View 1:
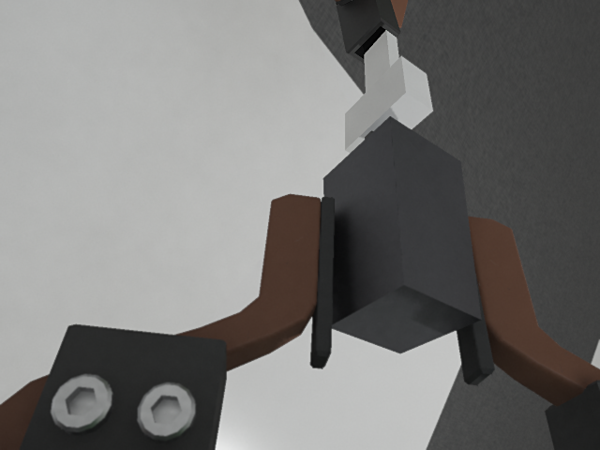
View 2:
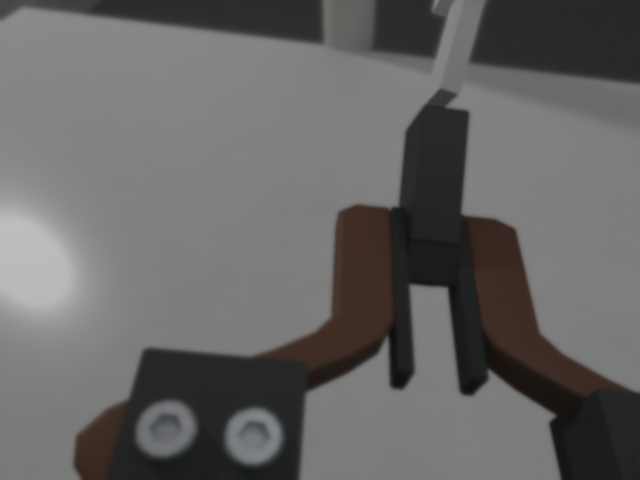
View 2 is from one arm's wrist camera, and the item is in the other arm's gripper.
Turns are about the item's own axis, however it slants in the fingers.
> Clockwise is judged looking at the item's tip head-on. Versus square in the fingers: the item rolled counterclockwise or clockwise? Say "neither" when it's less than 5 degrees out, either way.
Counterclockwise
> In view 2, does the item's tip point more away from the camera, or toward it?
Toward
